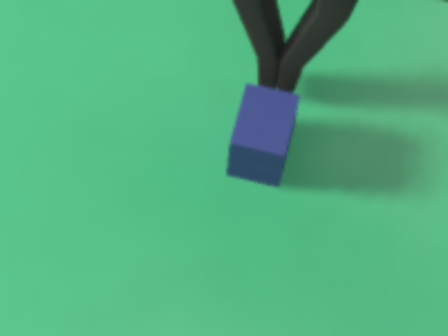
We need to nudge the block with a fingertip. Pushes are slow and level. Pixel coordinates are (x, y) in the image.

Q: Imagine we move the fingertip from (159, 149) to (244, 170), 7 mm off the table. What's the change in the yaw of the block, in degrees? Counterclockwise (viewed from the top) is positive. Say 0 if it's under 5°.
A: 41
